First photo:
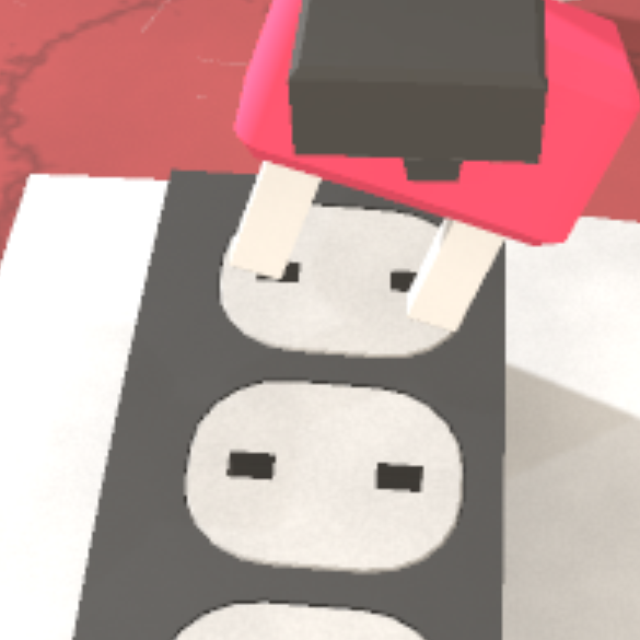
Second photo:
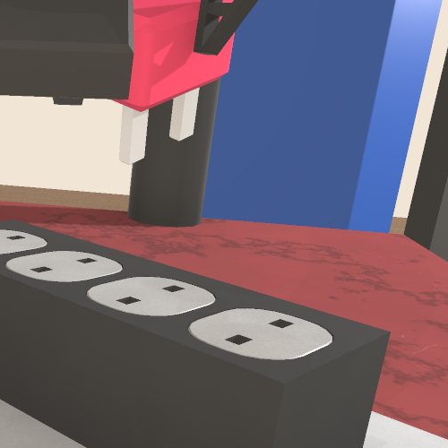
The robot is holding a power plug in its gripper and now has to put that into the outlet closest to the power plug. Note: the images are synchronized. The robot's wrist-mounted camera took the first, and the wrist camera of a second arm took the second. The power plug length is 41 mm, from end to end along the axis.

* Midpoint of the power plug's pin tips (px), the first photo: (343, 291)
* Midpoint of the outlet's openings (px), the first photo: (325, 471)
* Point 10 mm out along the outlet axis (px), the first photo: (327, 432)
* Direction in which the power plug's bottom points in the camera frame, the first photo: [-0.37, 0.62, 0.70]
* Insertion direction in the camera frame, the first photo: [-0.09, 0.49, 0.87]
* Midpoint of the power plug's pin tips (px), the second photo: (156, 148)
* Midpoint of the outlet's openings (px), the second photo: (151, 294)
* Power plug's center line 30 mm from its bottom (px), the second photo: (167, 43)
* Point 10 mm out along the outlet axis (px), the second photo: (155, 263)
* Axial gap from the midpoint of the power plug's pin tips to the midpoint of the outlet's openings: 44.1 mm
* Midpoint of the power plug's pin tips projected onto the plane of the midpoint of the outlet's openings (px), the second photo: (141, 292)
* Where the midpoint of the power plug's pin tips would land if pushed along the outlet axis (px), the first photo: (331, 490)
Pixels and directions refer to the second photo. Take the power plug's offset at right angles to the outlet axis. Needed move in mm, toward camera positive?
1.1 mm
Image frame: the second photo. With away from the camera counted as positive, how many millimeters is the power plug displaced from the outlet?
1.1 mm
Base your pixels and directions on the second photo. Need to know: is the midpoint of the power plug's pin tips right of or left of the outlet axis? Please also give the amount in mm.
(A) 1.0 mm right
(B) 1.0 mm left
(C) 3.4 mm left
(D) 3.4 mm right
C
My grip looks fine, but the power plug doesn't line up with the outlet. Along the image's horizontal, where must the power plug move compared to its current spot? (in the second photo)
To the right of it.
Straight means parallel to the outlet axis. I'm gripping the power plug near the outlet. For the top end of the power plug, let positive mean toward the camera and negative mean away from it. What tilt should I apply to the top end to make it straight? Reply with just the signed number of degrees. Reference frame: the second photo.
-20.3
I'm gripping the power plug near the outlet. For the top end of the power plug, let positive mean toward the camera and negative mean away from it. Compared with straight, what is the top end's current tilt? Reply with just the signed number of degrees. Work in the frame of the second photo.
20.3
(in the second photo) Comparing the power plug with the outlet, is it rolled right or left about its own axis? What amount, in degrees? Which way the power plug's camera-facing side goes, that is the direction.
Right, 0.1°
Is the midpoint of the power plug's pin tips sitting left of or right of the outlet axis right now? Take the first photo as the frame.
Right
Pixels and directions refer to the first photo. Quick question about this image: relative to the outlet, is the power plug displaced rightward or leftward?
It's displaced rightward.
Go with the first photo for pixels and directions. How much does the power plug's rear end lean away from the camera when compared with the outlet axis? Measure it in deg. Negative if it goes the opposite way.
12.0
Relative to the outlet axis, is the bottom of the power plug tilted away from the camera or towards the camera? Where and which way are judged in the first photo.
Towards
